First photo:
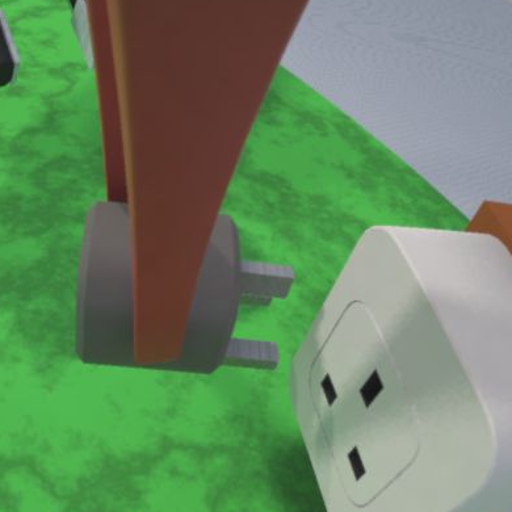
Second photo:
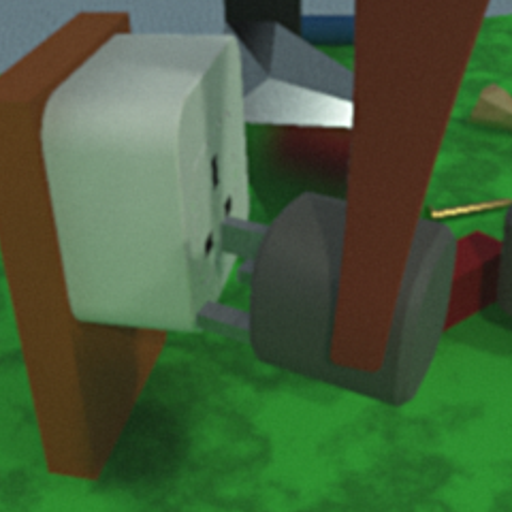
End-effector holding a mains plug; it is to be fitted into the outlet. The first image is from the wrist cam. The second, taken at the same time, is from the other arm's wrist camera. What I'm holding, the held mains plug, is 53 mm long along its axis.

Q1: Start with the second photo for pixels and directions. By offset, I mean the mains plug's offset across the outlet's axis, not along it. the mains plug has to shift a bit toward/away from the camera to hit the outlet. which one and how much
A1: away, 28.6 mm
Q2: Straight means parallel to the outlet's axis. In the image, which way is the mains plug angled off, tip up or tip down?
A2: Tip up
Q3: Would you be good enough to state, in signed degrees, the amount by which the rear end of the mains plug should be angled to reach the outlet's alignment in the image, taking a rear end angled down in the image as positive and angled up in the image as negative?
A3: -10°
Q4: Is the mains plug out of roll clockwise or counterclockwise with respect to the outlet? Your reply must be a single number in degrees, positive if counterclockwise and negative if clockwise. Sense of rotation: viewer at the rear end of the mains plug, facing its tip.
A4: -1
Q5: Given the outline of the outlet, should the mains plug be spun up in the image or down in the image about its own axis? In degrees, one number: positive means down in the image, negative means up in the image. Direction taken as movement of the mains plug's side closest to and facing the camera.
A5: 1
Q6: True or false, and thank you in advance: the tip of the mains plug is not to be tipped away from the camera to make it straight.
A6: True
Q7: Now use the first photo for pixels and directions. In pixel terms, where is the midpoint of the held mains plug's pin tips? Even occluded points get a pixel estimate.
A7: [282, 301]
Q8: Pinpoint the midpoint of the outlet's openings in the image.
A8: [358, 405]
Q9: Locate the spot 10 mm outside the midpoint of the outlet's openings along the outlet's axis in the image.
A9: [323, 409]
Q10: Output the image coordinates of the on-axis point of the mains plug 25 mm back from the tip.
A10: [189, 291]
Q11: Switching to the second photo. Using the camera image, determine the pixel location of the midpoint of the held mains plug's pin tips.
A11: [222, 259]
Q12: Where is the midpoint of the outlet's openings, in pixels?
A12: [216, 195]
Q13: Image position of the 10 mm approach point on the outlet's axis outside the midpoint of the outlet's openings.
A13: [251, 198]
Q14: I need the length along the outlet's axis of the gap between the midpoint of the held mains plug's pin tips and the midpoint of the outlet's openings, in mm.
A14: 10.0
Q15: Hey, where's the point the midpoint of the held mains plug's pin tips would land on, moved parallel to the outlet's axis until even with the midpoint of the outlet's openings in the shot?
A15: [183, 255]
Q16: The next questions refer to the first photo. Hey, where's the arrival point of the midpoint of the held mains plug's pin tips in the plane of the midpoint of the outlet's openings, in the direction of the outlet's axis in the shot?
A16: [315, 301]
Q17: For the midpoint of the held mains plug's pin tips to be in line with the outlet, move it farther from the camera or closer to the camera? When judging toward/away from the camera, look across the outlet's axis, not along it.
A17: closer
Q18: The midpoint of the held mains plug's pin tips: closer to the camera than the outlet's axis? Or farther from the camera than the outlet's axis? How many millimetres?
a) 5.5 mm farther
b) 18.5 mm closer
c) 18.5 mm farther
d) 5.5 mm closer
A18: c
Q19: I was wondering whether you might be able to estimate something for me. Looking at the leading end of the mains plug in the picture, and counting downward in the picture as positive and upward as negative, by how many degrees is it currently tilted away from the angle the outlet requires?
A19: +8°
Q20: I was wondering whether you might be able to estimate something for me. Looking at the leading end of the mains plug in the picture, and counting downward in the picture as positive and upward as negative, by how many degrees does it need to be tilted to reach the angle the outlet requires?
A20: -8°
